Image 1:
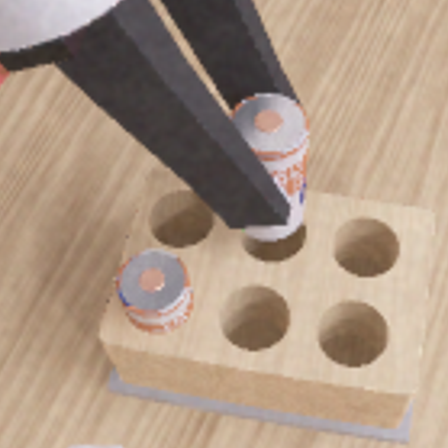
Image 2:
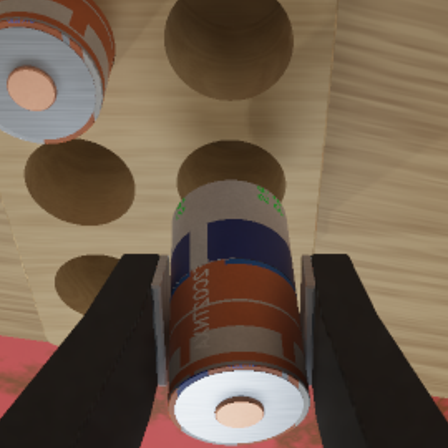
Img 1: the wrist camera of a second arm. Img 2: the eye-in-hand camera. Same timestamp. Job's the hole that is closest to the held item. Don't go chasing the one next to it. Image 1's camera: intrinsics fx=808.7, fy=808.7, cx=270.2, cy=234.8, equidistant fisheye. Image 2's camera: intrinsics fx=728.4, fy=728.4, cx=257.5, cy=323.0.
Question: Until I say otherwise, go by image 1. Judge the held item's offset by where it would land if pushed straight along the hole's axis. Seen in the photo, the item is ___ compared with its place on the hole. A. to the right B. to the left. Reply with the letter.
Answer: B

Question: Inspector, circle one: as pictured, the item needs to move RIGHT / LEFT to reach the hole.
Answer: Right

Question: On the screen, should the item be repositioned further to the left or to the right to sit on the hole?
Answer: It should be repositioned further to the right.

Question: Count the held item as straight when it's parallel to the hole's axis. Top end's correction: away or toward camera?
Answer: toward

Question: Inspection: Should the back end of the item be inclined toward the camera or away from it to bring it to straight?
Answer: The back end should be inclined 3.4° toward the camera.
